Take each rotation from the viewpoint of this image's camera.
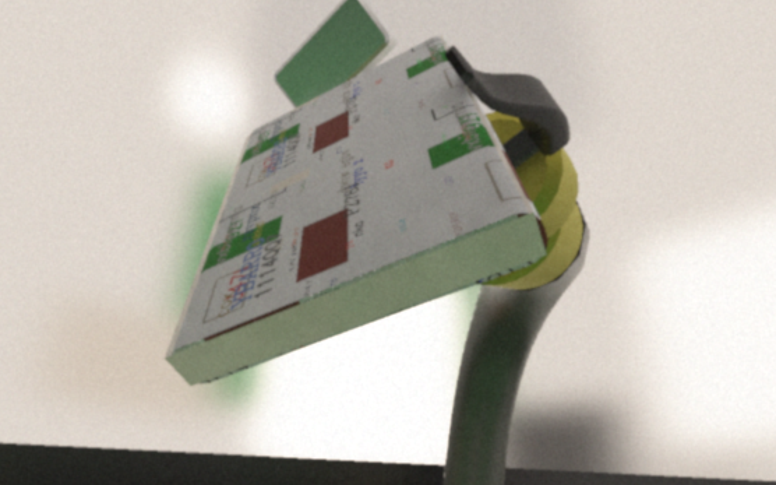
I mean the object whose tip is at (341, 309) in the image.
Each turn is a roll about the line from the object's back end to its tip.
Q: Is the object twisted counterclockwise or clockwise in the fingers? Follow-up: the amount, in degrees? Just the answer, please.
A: Clockwise, 17°
